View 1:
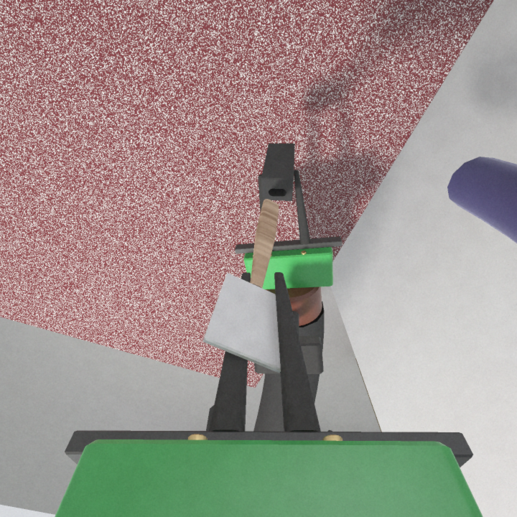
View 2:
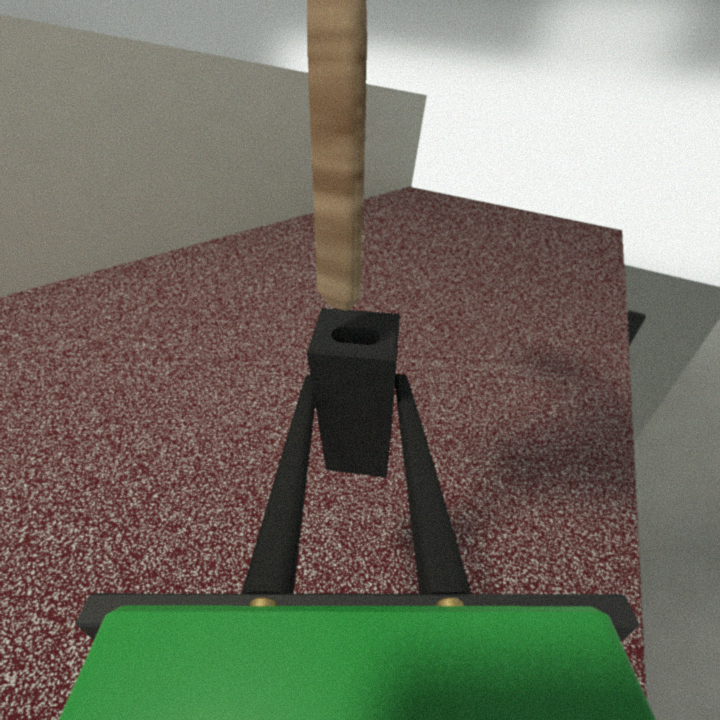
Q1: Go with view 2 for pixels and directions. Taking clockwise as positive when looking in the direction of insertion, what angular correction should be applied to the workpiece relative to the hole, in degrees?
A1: -26°

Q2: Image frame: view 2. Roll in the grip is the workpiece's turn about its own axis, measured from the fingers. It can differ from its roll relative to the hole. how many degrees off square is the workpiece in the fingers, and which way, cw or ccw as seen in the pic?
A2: 27° cw

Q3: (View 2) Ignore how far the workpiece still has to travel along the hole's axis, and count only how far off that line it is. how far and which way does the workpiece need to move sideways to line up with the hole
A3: 4.2 mm right

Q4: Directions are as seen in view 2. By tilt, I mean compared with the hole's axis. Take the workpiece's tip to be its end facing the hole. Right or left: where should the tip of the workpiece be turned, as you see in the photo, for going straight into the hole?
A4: right

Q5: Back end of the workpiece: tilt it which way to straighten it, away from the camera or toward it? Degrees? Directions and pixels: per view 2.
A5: Toward the camera, 12°

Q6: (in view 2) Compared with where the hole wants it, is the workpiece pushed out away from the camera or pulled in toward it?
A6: Pulled in
